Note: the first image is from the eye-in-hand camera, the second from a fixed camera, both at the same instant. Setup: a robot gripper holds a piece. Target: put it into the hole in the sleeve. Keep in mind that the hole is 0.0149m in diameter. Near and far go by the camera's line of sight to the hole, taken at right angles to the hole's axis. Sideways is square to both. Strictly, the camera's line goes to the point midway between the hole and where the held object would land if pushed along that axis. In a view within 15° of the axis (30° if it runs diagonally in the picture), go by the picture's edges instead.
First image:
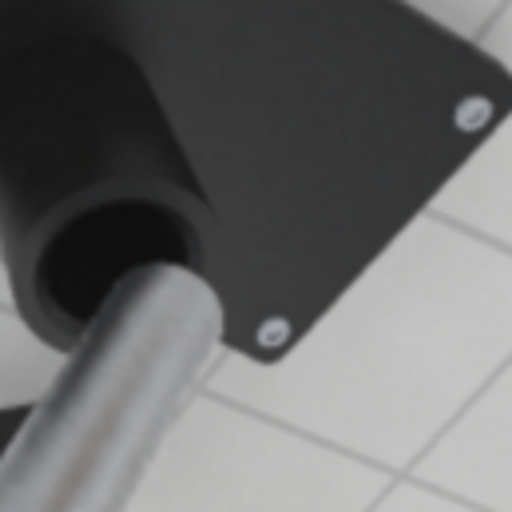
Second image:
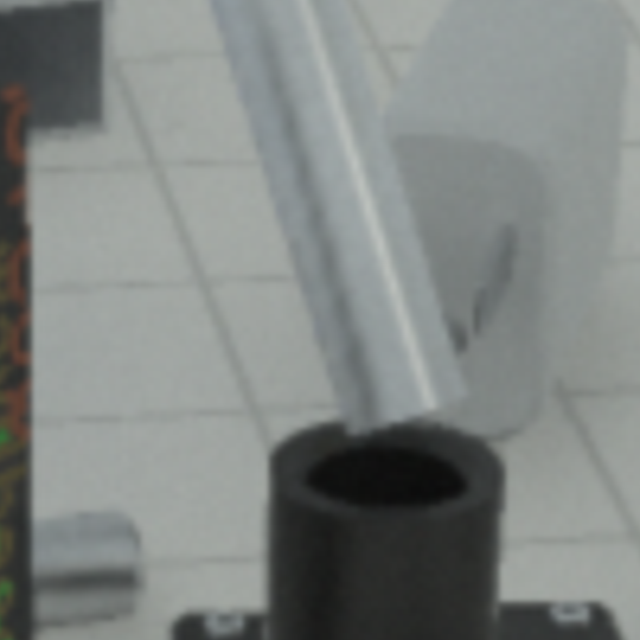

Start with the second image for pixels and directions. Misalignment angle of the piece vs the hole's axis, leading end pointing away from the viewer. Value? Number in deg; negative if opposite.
-22

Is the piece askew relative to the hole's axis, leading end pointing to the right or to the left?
right

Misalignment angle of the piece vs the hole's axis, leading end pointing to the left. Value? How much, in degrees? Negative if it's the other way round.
-20

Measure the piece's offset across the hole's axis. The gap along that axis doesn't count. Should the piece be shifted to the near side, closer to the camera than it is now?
No
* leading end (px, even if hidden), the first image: (169, 308)
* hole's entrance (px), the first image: (118, 273)
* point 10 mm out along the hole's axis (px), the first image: (138, 325)
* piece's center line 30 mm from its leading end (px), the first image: (64, 482)
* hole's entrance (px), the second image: (387, 467)
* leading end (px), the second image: (411, 427)
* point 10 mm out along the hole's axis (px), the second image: (391, 367)
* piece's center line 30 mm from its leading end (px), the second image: (309, 104)
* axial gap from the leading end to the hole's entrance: 5.8 mm
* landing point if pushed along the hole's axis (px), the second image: (408, 485)
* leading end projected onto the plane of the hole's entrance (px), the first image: (156, 278)
